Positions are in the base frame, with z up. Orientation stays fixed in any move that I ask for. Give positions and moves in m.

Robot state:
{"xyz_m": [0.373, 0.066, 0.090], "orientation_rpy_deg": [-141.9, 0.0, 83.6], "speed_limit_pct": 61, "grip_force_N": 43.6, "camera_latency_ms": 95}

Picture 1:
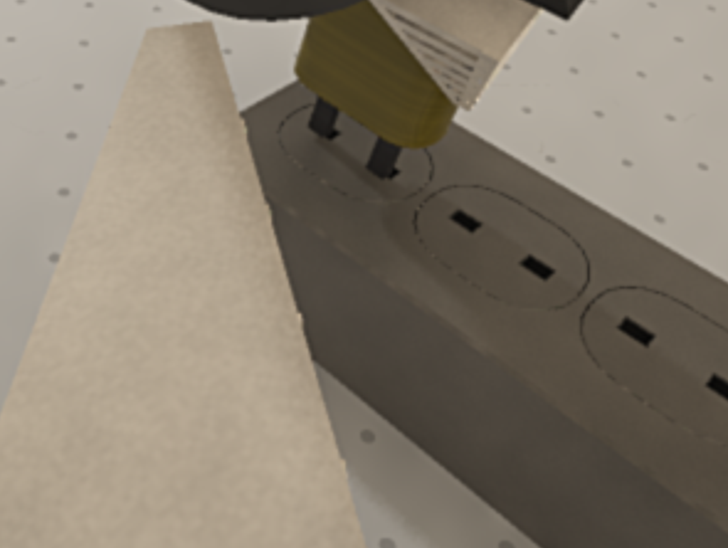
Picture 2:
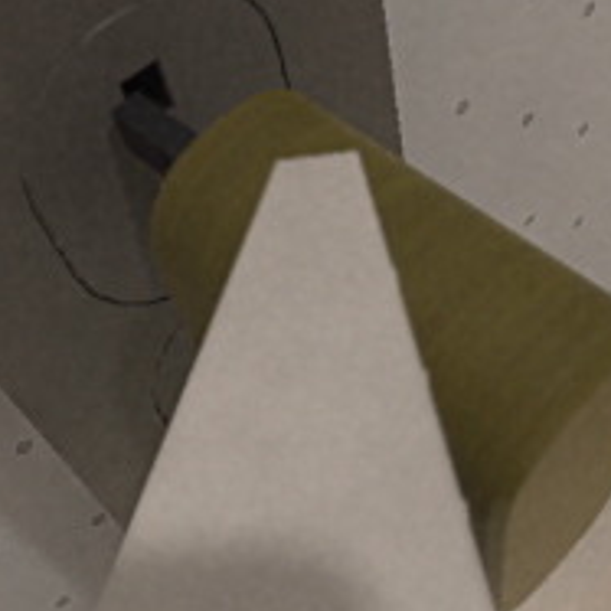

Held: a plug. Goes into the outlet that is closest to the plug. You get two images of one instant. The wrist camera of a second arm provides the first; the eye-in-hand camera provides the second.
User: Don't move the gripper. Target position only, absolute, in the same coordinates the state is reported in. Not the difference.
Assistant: [0.373, 0.066, 0.090]
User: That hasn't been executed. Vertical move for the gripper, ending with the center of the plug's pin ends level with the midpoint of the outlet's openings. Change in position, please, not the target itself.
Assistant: [0.000, 0.000, -0.001]
